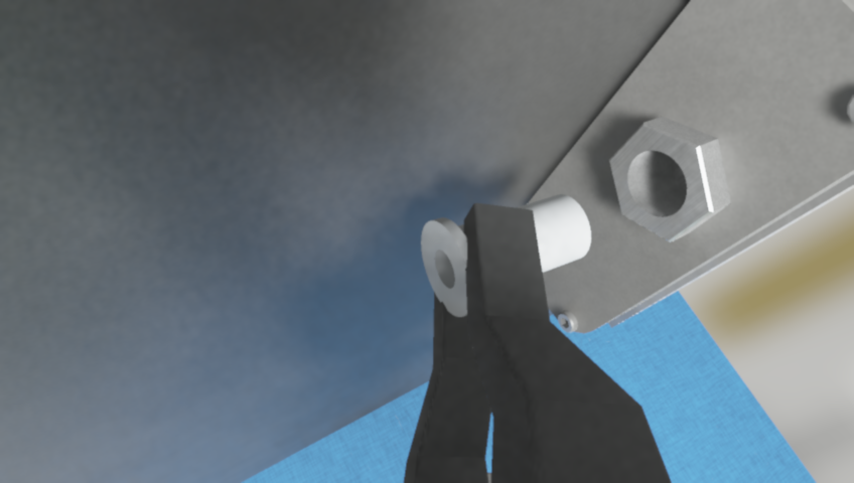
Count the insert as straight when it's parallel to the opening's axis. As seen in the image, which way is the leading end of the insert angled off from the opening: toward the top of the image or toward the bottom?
bottom
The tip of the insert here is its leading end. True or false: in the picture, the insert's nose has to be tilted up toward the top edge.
True
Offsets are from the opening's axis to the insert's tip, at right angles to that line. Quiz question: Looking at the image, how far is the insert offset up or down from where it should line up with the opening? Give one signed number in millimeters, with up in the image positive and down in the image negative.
-1 mm
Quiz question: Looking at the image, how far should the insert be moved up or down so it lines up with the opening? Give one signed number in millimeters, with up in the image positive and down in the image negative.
+1 mm
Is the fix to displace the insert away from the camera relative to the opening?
No
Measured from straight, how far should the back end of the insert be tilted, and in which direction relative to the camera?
2.8°, toward the camera
